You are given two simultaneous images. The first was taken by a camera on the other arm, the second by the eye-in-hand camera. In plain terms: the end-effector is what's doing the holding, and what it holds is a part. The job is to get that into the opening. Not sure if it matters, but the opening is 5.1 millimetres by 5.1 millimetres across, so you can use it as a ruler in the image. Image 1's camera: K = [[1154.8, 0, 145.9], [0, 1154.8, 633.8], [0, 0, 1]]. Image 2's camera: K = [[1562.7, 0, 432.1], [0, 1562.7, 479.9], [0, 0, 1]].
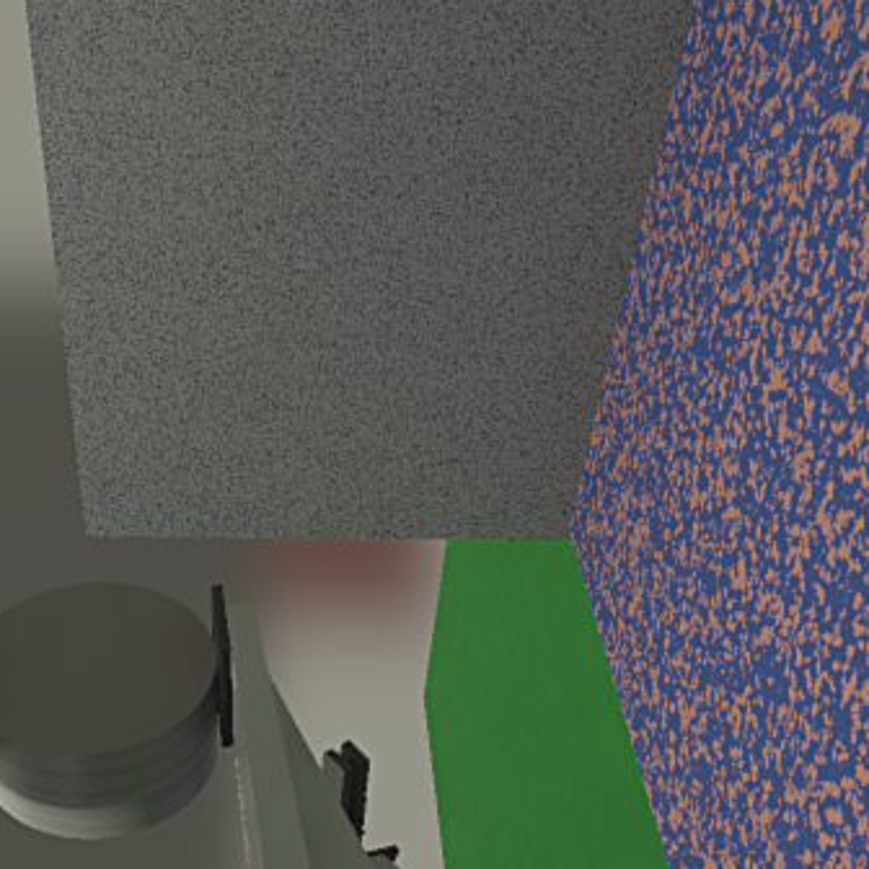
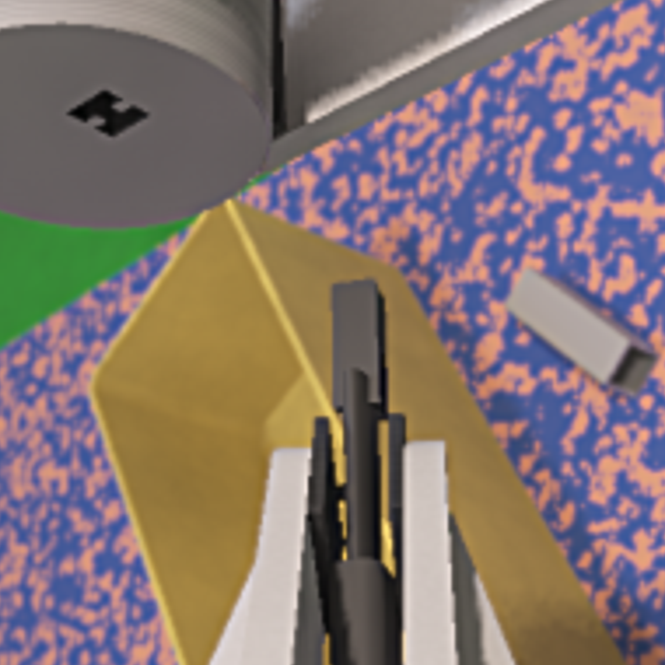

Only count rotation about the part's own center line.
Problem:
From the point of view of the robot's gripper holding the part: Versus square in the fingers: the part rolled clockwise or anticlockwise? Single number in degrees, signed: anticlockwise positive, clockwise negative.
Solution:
9
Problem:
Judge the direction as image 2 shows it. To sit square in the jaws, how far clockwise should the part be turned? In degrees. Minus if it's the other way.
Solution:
9
